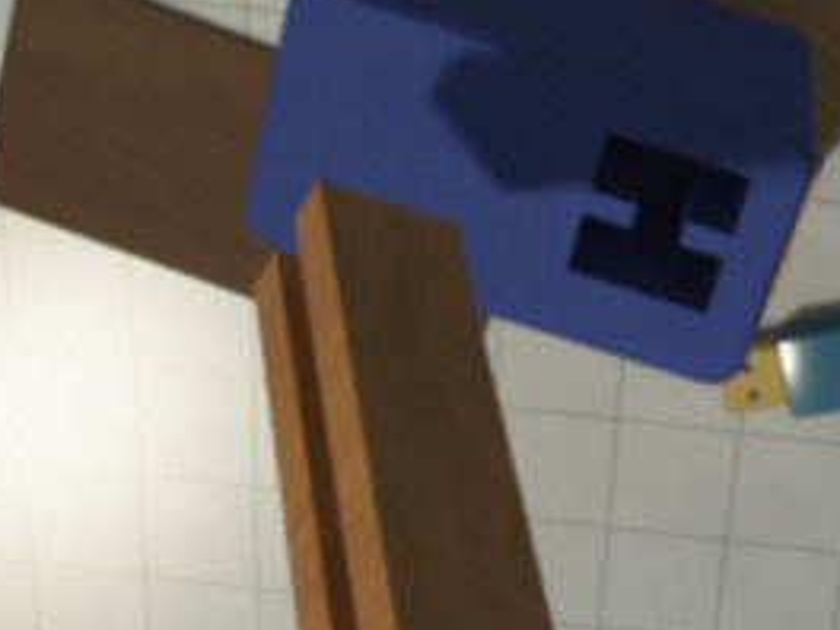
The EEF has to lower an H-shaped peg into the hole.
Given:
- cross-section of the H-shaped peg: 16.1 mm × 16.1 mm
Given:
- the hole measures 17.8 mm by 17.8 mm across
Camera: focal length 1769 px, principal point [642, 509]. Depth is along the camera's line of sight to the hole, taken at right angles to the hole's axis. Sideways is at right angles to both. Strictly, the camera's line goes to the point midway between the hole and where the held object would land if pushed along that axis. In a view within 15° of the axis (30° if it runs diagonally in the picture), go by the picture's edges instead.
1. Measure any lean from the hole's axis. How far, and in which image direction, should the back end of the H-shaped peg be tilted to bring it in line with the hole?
25° to the left
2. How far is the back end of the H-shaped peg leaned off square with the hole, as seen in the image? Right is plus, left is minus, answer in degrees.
25°
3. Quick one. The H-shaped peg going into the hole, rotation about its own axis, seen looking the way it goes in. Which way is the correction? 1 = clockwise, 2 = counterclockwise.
2
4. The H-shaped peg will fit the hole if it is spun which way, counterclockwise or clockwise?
counterclockwise
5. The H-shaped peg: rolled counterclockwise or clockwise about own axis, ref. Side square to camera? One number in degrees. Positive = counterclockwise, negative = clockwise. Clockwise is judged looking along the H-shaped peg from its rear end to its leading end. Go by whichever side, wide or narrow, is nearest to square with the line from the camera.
-34
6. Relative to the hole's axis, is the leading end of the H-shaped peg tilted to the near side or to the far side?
near side
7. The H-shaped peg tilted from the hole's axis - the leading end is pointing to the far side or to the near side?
near side
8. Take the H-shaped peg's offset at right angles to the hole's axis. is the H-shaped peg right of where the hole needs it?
no
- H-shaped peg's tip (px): [354, 256]
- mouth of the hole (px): [658, 225]
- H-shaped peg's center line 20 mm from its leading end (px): [379, 392]
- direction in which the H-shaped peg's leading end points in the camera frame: [-0.22, -0.76, 0.61]
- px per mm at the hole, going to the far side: 8.2
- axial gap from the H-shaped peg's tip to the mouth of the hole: 23.4 mm
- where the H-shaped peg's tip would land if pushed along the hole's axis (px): [399, 190]
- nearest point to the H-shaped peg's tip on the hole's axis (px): [642, 295]
